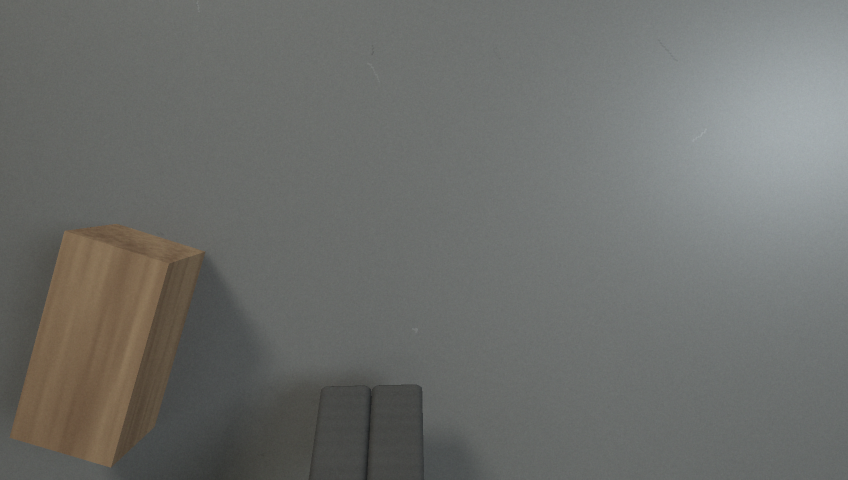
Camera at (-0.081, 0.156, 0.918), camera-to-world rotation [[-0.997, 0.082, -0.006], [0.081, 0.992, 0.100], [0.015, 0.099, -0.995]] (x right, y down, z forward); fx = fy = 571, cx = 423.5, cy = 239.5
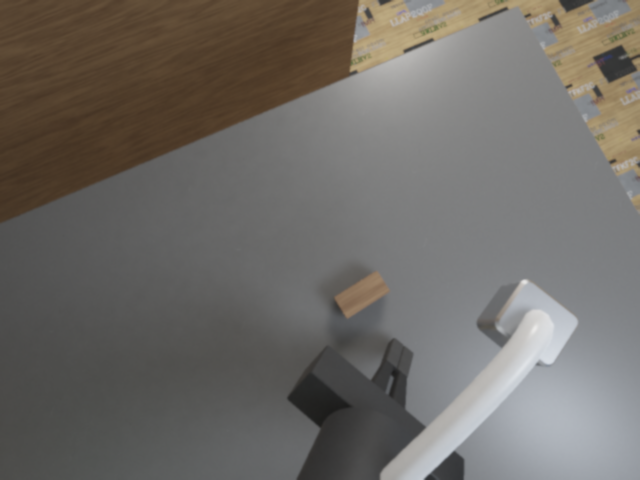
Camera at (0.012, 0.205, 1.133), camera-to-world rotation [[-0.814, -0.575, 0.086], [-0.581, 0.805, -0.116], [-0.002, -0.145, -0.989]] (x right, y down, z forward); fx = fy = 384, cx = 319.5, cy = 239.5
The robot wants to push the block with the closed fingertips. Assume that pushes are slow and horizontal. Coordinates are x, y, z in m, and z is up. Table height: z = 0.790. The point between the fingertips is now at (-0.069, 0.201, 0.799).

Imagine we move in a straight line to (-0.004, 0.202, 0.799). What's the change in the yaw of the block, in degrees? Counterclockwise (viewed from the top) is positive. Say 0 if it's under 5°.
-43

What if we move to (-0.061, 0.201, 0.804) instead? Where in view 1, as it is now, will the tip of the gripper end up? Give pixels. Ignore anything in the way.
(332, 409)

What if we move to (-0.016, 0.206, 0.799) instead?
(128, 439)
